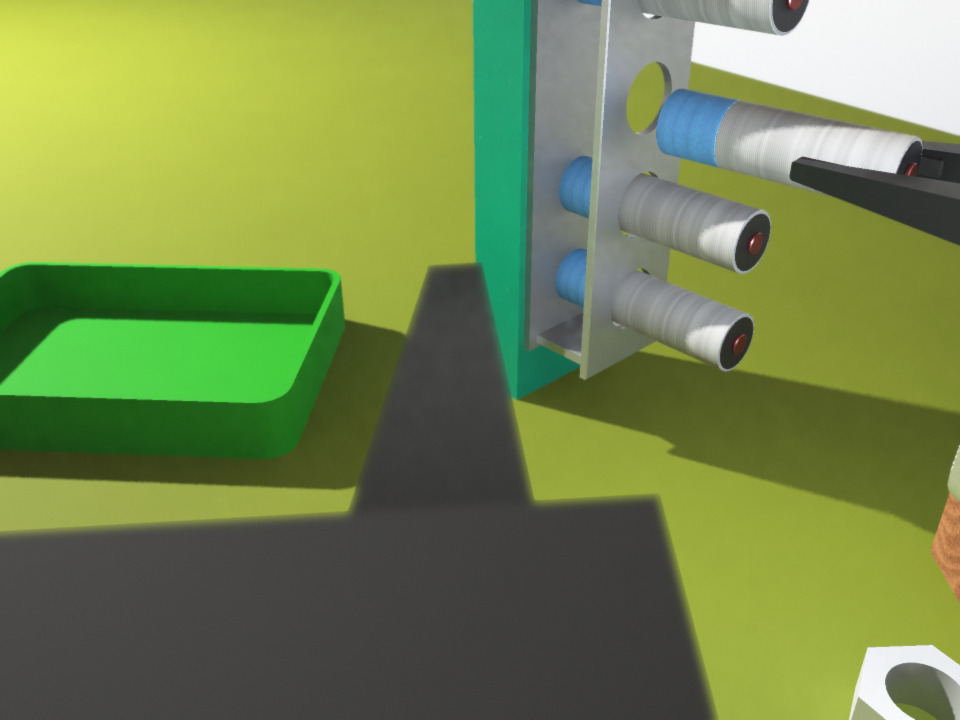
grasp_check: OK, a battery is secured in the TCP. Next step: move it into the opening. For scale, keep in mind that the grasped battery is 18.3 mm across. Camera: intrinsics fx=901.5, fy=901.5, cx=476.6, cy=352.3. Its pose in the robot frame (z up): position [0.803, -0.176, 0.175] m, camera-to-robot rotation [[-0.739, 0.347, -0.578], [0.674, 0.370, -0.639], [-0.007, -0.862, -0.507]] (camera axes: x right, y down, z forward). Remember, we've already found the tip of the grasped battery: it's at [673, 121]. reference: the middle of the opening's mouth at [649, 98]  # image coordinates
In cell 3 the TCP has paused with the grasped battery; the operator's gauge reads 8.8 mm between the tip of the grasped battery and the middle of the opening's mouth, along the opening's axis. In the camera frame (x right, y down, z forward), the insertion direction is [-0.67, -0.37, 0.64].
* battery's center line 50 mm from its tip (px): [846, 161]
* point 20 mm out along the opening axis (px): [708, 112]
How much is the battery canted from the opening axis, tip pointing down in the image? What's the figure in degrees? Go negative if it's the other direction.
1
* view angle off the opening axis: 54°
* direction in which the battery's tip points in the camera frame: [-0.74, -0.35, 0.58]
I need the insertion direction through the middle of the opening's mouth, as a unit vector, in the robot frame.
[0.00, -1.00, 0.00]
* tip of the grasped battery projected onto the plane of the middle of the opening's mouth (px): [648, 115]
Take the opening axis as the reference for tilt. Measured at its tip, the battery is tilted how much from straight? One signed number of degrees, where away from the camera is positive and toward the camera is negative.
-5°
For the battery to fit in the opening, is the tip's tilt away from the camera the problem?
No
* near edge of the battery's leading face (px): [657, 117]
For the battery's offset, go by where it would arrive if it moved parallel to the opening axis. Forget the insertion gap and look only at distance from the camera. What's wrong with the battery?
Too far from the camera.
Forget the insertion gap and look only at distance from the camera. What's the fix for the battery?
Move it toward the camera.
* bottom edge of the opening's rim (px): [639, 134]
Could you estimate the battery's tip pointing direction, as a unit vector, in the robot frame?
[0.09, -1.00, 0.01]
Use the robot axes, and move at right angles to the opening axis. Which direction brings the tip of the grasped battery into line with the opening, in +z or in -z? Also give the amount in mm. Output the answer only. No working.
+z, 4.6 mm
